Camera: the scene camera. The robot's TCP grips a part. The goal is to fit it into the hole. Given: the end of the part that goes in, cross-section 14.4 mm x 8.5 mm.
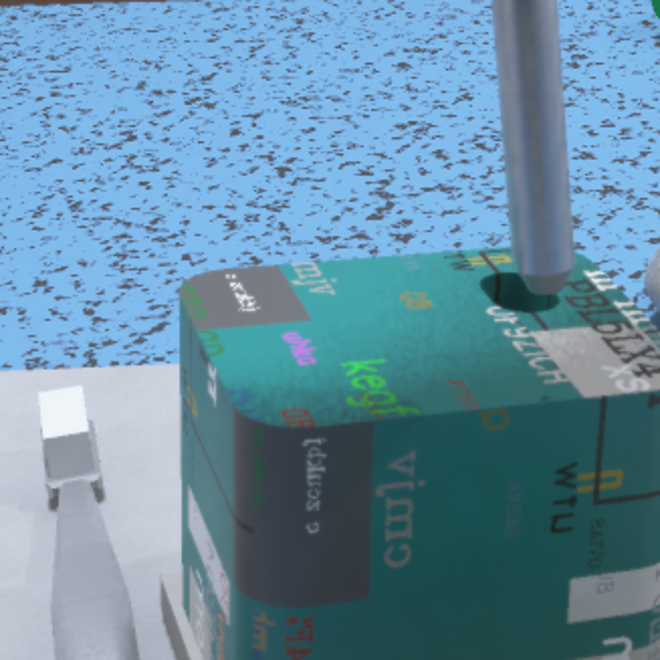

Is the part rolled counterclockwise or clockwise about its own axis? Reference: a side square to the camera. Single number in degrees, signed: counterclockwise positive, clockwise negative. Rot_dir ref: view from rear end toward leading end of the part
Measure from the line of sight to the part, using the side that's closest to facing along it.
6

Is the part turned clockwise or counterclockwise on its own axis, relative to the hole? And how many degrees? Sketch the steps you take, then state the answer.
Across its leading end, its midline runs from (527, 285) to (562, 281)
Matched to the hole, that would run from (528, 287) to (561, 280)
So it's rolled about 13° clockwise
Answer: 13° clockwise

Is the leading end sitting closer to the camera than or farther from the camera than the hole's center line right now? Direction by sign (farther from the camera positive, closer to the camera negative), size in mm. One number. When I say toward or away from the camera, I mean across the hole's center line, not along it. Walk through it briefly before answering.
Leading end at (545, 283), hole at (519, 292)
Gap along the axis ≈ 22.1 mm
Pushed straight in, it lands at (536, 419)
Its miss has a component of 125.6 px closer to the camera
Scale that way ≈ 2.58 px/mm
Offset = 125.6 / 2.58 = 48.7 mm
Answer: -48.7

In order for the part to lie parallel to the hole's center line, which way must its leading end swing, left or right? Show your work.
Leading end at (545, 283)
30 mm back along its center line: (530, 84)
If it were straight, that would be at (558, 86)
The difference has a component of 28.0 px left
At about 7.15 px/mm, that's 28.0 / 7.15 = 3.9 mm
Its rear end leans asin(3.9 / 30) = 7° that way, so its leading end points right
Answer: left

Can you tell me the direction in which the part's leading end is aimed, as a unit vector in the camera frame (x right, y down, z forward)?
[0.06, 0.93, 0.37]

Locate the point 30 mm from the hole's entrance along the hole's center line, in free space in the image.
(529, 126)
